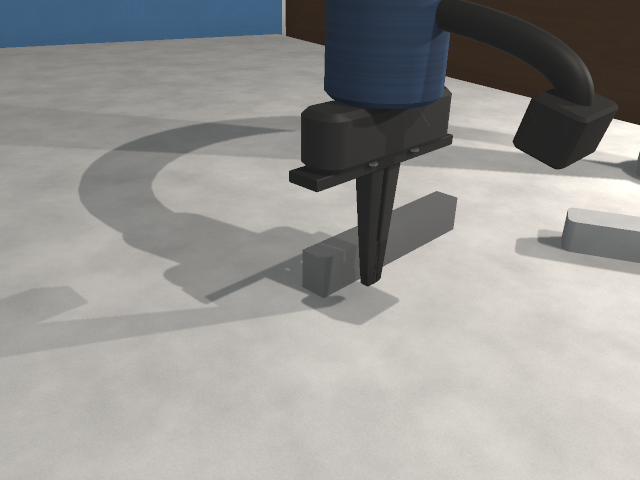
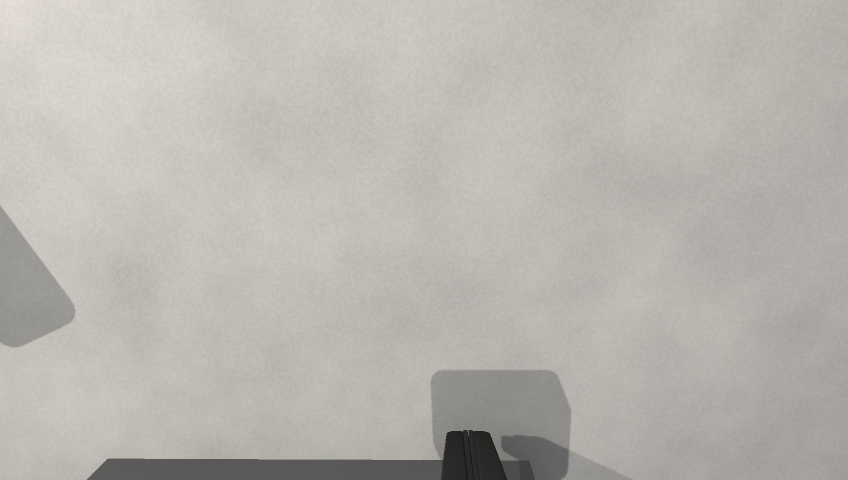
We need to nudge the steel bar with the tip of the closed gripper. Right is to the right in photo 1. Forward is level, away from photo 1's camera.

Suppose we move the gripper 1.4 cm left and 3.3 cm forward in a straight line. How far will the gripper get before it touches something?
About 1.6 cm
